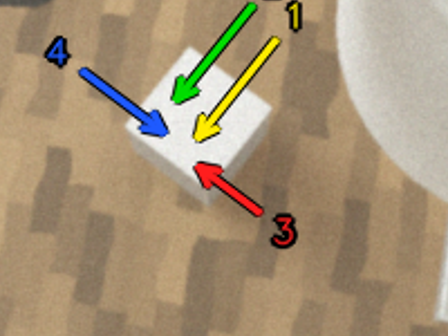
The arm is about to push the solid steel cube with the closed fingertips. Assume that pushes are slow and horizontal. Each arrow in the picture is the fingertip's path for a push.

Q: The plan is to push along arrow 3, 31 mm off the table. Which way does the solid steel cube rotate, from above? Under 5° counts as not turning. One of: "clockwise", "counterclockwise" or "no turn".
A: clockwise

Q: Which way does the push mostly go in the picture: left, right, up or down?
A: left

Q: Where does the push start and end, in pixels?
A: From (259, 212) to (199, 167)
